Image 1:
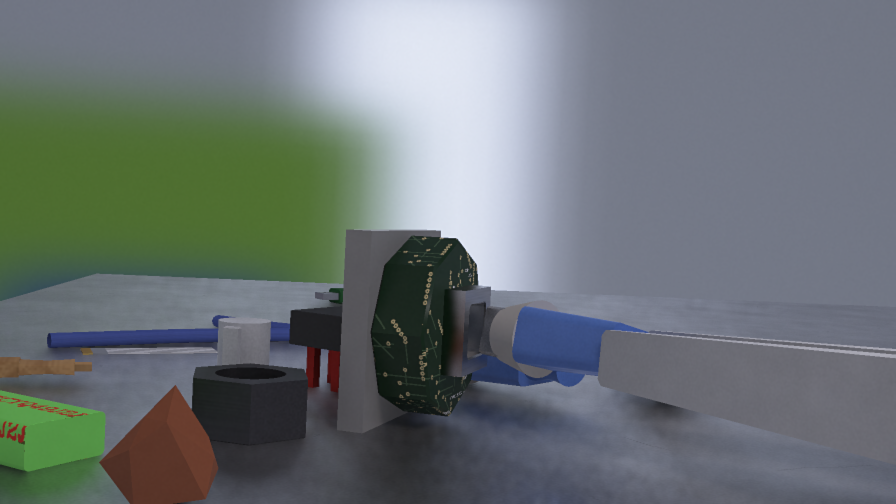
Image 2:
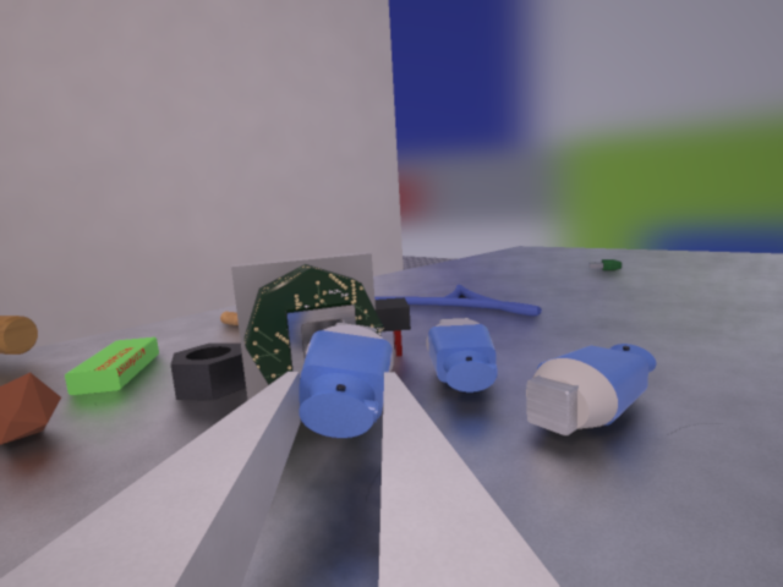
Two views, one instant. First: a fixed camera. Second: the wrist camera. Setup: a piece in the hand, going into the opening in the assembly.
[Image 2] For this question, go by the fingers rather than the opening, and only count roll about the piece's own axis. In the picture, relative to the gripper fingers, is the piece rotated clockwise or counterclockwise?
It's rotated clockwise.
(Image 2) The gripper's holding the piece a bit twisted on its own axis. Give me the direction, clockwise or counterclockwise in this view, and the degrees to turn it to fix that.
Counterclockwise, 8°
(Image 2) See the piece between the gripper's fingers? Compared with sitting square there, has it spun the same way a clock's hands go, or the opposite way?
It has spun the same way as a clock's hands, by 8°.
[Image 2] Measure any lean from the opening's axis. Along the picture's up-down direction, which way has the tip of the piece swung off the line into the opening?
Upward
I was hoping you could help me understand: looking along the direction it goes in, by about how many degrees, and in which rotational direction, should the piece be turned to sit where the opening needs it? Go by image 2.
12° counterclockwise
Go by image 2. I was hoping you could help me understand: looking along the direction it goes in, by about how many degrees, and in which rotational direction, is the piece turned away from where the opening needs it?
12° clockwise
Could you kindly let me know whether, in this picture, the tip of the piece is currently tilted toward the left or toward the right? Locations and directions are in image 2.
The tip is tilted toward the right.
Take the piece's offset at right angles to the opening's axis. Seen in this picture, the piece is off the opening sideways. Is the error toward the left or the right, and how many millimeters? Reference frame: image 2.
Toward the right, 11.1 mm
